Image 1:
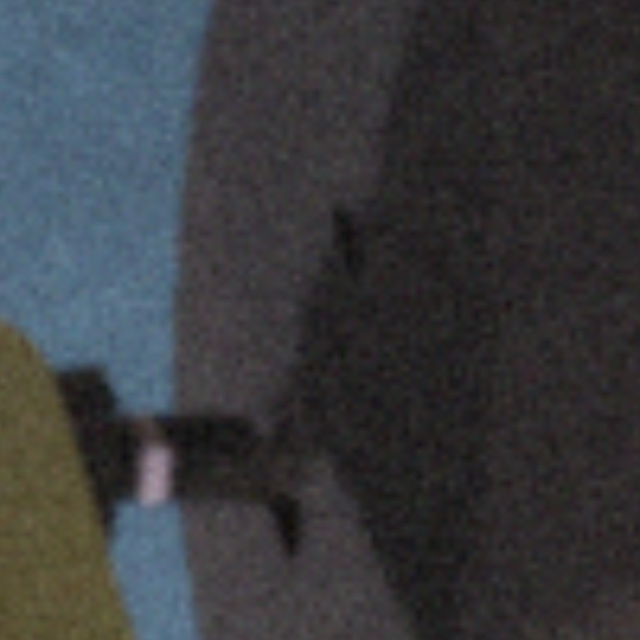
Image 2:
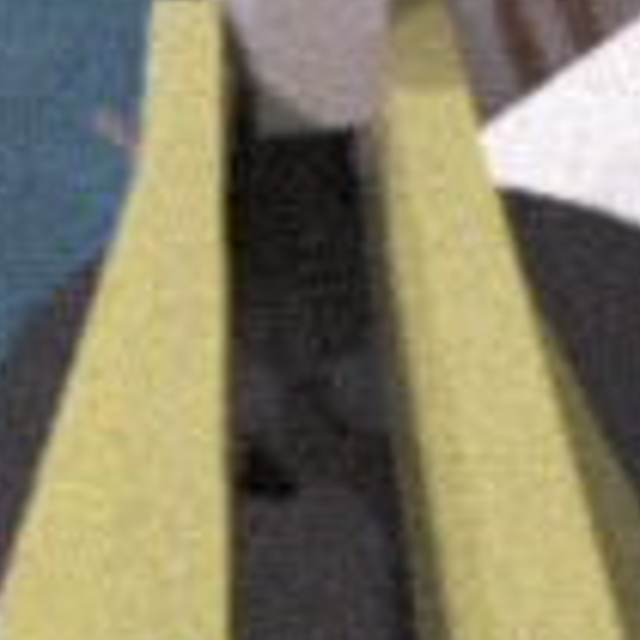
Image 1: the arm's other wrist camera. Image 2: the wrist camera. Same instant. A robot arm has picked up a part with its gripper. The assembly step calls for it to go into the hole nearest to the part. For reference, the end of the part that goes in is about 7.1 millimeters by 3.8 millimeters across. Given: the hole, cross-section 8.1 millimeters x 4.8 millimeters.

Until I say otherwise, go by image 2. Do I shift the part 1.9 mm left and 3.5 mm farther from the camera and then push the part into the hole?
Not yet. That move goes the wrong way. Twist the part 16.1 deg clockwise, as seen from its tail end. Move the part 1.9 mm left and 3.5 mm closer to the camera. Then guide it straight in.

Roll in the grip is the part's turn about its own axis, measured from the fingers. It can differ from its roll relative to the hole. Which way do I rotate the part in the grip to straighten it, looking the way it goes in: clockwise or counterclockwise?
clockwise
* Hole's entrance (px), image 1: (284, 510)
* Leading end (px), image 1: (257, 458)
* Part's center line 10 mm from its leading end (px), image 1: (113, 455)
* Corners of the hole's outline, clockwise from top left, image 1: (277, 445), (305, 521), (292, 576), (266, 499)
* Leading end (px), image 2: (294, 419)
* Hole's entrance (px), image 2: (271, 463)
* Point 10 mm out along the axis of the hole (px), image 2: (269, 361)
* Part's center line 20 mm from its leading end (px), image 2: (292, 209)
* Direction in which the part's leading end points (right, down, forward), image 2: [0.02, 0.89, 0.46]
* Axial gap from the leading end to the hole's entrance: 1.4 mm
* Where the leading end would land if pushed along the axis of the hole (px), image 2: (294, 433)
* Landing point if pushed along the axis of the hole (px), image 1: (277, 459)

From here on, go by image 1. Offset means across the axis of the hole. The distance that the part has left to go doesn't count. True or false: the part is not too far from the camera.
False

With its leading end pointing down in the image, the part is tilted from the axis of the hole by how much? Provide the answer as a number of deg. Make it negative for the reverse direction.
0.0
